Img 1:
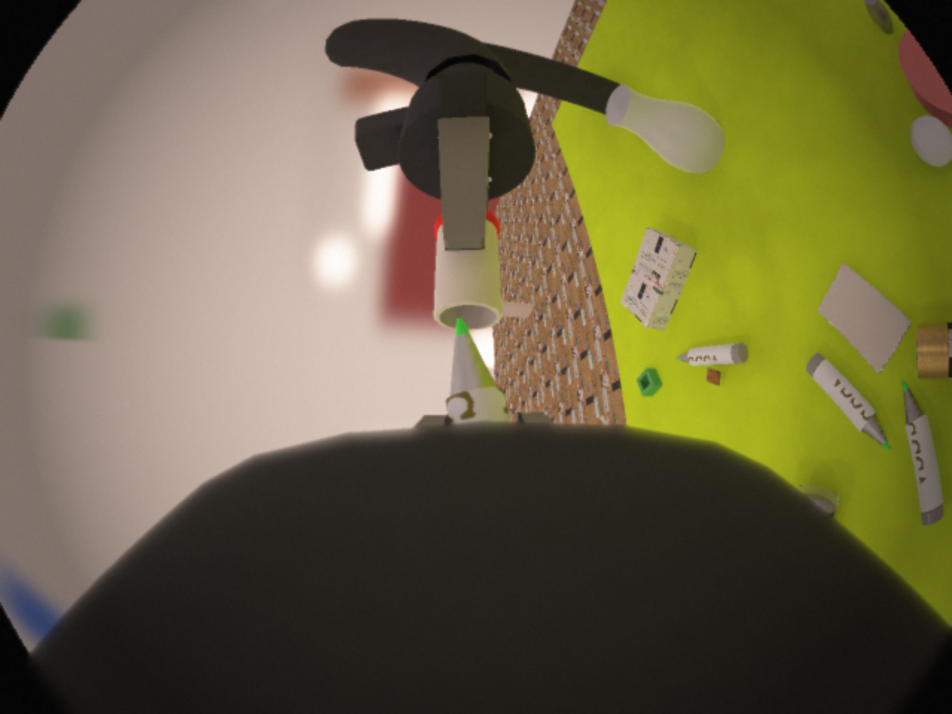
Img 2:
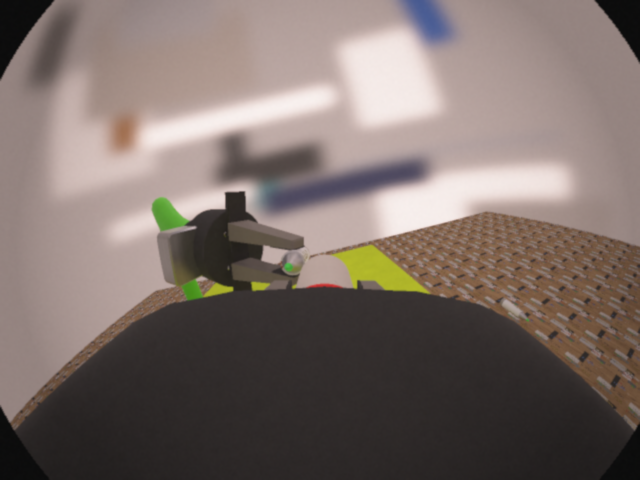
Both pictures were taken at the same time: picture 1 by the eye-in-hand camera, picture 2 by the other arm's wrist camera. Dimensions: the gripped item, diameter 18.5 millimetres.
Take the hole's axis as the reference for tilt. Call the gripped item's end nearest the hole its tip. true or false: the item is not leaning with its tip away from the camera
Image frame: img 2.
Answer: true
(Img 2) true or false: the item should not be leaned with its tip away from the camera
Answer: false
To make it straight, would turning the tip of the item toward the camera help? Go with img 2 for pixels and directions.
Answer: No
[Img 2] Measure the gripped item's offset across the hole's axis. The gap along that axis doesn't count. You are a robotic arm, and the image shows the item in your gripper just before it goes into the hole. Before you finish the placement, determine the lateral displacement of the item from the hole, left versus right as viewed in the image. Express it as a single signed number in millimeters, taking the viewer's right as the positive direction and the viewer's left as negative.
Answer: -23 mm
